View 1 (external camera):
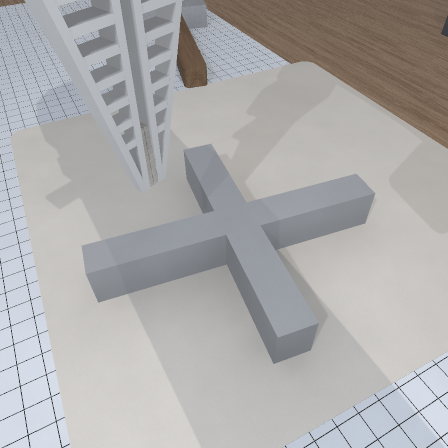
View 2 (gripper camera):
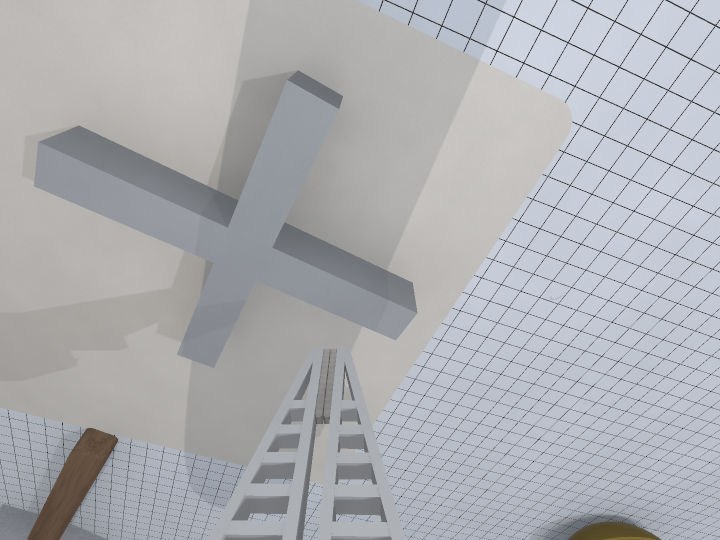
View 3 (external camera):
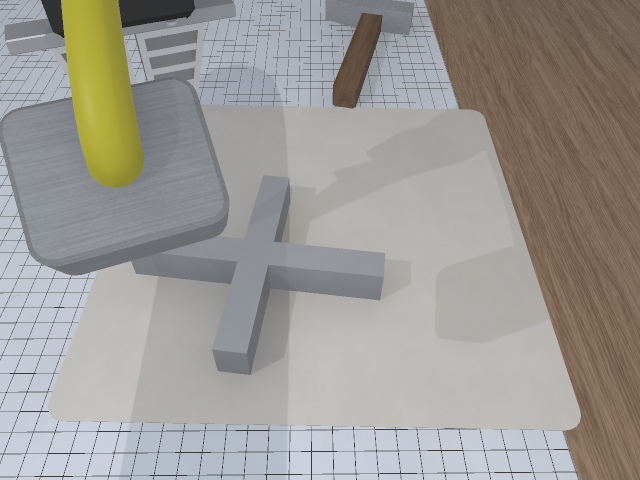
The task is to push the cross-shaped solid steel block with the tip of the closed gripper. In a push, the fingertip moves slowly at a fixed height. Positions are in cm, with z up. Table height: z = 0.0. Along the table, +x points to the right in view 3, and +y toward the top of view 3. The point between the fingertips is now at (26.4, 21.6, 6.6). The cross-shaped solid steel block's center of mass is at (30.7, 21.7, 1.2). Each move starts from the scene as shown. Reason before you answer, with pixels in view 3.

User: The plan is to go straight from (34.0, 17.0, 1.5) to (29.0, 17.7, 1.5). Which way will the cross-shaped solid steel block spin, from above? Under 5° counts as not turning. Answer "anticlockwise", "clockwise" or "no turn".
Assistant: Center of mass: (257, 263)
Path: (307, 323) to (223, 312)
Looking along the push, its line passes 4.2 cm left of the center of mass.
Pushing on the left turns it clockwise.
Answer: clockwise

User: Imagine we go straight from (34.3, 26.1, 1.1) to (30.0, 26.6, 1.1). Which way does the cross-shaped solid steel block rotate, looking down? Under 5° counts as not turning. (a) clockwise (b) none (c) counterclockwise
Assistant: Center of mass: (257, 263)
Path: (314, 217) to (253, 211)
Looking along the push, its line passes 4.8 cm right of the center of mass.
Pushing on the right turns it counterclockwise.
Answer: c

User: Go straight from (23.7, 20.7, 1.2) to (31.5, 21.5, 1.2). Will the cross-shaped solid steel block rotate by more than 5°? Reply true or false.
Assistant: Center of mass: (257, 263)
Path: (146, 274) to (269, 266)
Looking along the push, its line passes 0.2 cm right of the center of mass.
That leaves almost no lever to turn it.
Answer: false

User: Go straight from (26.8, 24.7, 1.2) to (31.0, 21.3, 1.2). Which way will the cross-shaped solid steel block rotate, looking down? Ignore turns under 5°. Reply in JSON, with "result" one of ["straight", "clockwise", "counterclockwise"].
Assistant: Center of mass: (257, 263)
Path: (204, 230) to (262, 269)
Looking along the push, its line passes 0.1 cm right of the center of mass.
That leaves almost no lever to turn it.
Answer: {"result": "straight"}

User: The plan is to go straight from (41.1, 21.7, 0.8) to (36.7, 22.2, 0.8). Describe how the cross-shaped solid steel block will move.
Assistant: Center of mass: (257, 263)
Path: (417, 269) to (350, 262)
Looking along the push, its line passes 1.3 cm right of the center of mass.
The fingertip meets that side 40° from head-on, so it slides along it, and the force ends up near the center of mass.
Answer: It slides along with almost no turn.

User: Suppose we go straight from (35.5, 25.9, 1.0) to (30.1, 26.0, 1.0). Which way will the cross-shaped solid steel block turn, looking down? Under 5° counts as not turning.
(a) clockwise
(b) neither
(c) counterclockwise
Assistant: Center of mass: (257, 263)
Path: (331, 219) to (255, 218)
Looking along the push, its line passes 4.3 cm right of the center of mass.
Pushing on the right turns it counterclockwise.
Answer: c
